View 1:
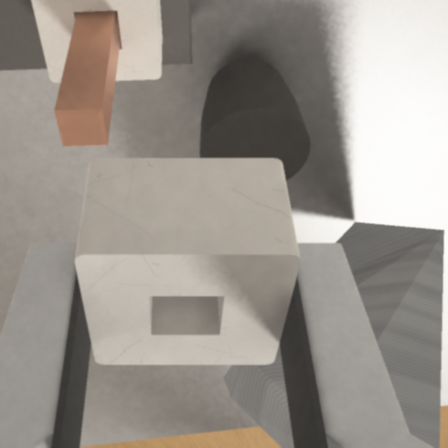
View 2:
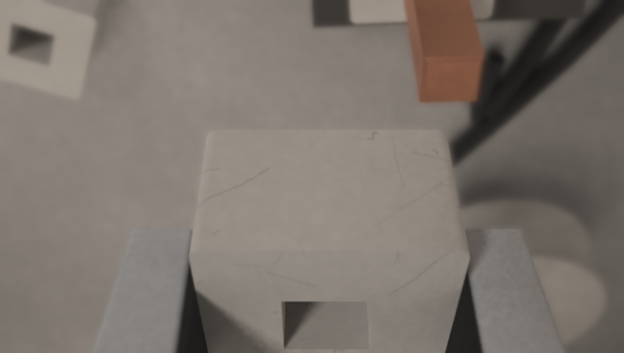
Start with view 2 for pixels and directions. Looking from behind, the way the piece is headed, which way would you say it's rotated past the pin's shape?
Clockwise.
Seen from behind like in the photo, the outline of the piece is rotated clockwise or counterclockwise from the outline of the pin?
clockwise
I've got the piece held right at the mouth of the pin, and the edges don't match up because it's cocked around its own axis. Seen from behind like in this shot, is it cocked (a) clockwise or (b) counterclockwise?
a
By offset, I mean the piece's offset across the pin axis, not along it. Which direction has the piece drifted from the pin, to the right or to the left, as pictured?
It has drifted to the left.
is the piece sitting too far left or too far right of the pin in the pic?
too far left
